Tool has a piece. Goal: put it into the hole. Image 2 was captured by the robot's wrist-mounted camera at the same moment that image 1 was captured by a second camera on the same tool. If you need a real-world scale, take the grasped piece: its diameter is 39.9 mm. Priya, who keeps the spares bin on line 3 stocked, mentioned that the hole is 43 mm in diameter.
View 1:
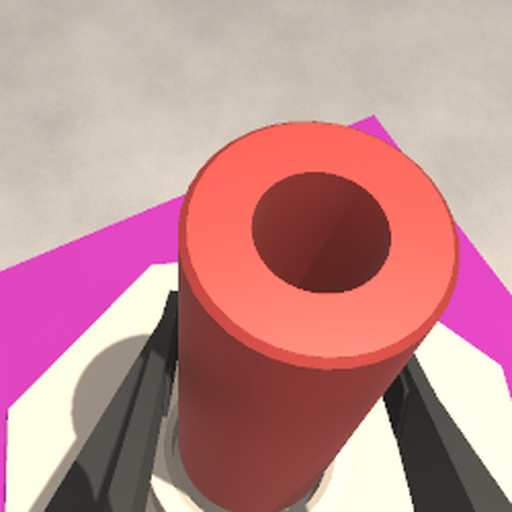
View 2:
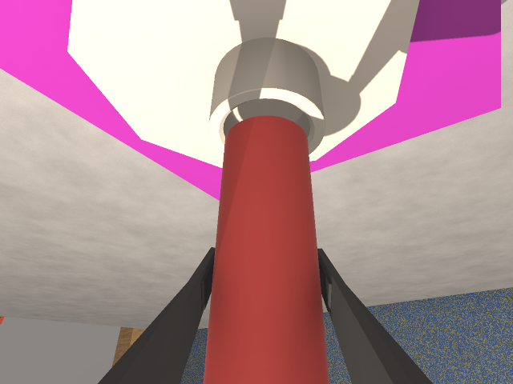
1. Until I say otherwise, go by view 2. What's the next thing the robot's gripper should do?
It's lined up and straight, so push it straight in.
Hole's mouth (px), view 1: [250, 443]
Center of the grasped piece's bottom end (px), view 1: [253, 437]
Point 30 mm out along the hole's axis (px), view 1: [261, 411]
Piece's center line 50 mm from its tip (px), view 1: [274, 373]
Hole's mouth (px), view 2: [266, 134]
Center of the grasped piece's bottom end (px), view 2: [266, 145]
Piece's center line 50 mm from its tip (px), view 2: [266, 243]
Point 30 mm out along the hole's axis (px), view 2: [266, 186]
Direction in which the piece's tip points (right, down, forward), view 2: [0.02, -0.86, 0.50]
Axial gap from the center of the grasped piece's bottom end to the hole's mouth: 6.6 mm
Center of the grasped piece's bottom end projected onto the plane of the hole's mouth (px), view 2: [266, 134]
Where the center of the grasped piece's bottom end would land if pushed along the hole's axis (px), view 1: [251, 443]
